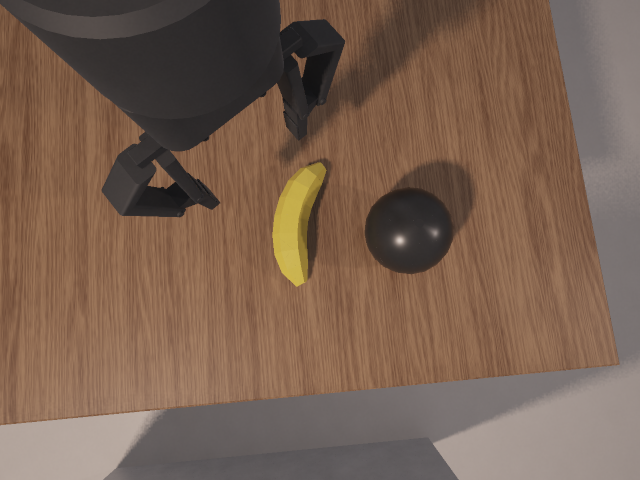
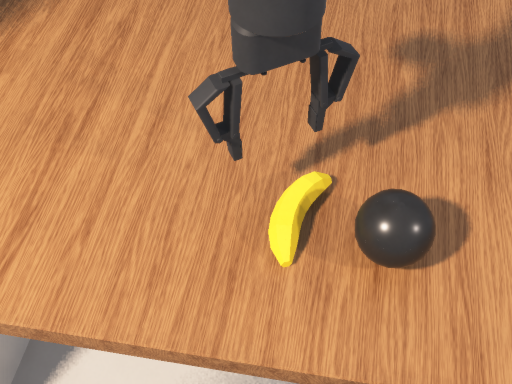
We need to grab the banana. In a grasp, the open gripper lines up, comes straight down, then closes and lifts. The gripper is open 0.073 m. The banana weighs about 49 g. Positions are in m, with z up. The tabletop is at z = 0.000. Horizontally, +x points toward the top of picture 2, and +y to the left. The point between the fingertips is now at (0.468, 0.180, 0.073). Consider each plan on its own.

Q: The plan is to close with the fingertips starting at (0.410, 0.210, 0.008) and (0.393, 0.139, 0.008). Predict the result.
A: It's held firmly, and lifts cleanly.

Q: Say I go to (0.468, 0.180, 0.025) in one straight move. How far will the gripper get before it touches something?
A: All the way
